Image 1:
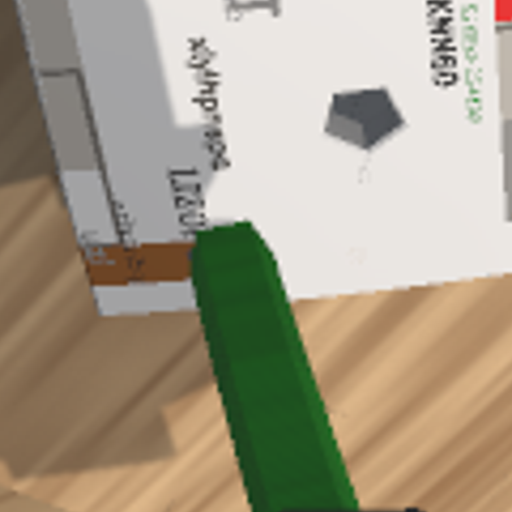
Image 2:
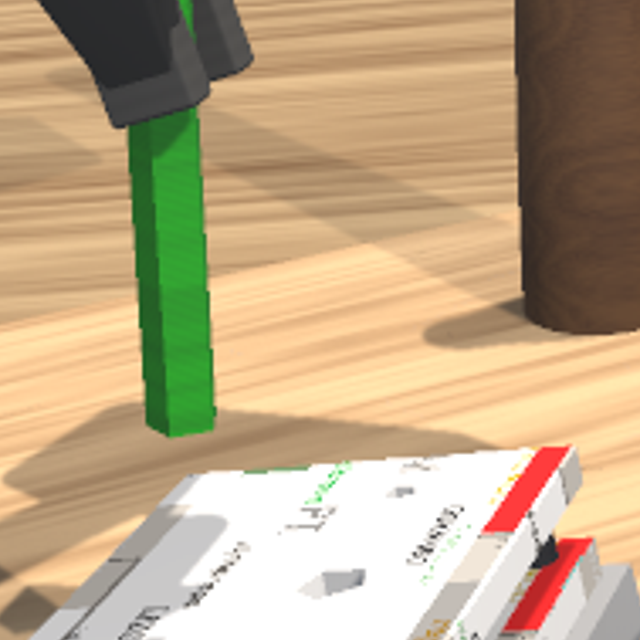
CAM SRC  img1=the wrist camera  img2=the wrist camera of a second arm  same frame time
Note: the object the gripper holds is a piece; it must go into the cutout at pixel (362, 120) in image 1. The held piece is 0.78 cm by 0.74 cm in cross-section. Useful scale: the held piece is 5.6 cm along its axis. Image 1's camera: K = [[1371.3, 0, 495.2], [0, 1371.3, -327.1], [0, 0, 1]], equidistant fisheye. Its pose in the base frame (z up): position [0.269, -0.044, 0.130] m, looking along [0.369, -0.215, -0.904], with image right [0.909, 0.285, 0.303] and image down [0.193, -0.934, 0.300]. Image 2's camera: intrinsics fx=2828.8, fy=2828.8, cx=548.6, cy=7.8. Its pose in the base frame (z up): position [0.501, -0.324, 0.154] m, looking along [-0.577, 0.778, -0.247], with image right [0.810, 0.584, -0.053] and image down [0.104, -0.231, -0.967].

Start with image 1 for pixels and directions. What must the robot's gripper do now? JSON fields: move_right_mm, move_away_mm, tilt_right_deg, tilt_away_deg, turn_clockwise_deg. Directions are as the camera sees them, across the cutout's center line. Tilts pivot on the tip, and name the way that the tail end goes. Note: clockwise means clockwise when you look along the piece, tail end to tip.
{"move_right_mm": 13.4, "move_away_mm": 0.1, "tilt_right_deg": -10, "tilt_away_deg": 1, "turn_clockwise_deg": 1}
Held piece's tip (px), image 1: x=228, y=252
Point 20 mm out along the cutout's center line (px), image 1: x=381, y=254
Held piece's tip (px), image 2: x=184, y=423
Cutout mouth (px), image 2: x=331, y=580
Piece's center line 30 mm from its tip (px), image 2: x=167, y=156
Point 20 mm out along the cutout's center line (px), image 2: x=292, y=406
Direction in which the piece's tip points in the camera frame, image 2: [0.02, 0.97, 0.25]
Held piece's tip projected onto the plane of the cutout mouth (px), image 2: x=221, y=584
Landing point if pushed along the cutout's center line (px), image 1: x=228, y=126
